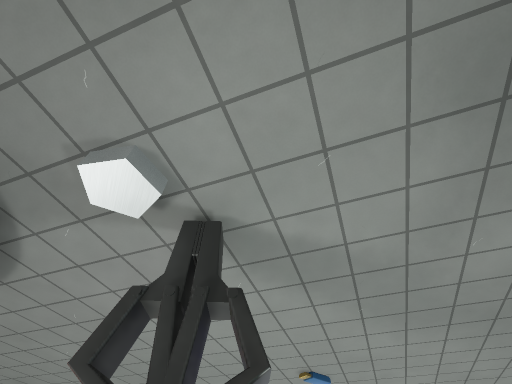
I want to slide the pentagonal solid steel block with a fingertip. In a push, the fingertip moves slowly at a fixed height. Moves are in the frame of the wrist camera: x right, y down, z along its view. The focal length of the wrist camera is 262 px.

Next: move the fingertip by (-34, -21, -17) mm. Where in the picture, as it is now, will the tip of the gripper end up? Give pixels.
(135, 197)

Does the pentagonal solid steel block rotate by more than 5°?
Yes.
